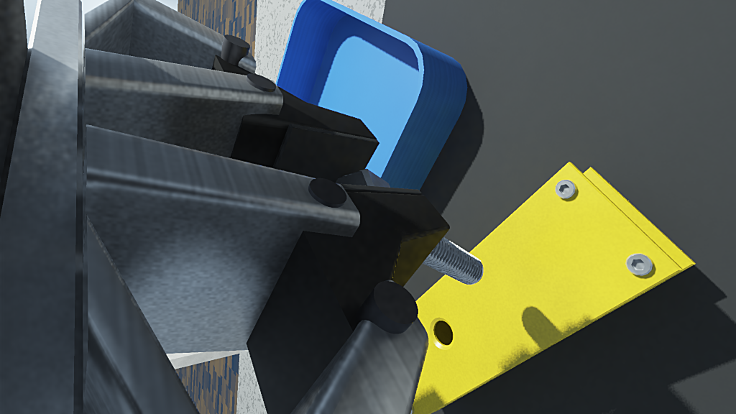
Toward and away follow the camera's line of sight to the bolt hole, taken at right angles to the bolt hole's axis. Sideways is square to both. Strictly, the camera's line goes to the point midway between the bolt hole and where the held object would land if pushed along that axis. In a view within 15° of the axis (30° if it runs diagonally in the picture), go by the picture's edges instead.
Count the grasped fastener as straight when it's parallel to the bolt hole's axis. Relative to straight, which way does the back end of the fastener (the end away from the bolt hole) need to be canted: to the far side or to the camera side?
Far side
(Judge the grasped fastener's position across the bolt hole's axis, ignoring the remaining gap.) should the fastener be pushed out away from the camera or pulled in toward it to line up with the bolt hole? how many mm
pushed out away from the camera, 36.1 mm
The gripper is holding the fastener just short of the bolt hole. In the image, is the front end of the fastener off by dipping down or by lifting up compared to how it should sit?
down
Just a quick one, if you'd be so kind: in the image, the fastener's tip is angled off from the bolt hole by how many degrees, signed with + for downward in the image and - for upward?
+17°
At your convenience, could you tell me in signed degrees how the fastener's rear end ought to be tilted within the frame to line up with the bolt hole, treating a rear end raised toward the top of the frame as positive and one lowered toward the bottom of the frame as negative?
-17°
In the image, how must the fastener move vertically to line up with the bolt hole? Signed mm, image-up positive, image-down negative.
-15.9 mm
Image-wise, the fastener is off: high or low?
High
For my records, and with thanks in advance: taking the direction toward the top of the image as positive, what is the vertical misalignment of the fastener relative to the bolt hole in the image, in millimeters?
+15.9 mm
